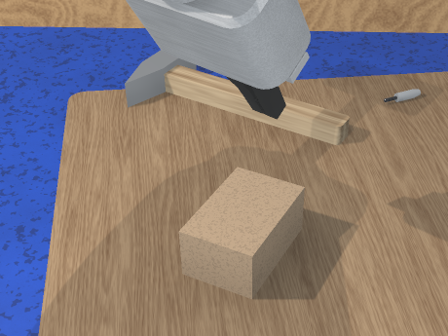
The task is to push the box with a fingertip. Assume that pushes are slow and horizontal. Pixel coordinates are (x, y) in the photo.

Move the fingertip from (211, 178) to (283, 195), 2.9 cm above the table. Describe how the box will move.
It slides, and turns clockwise by about 45° (seen from above).
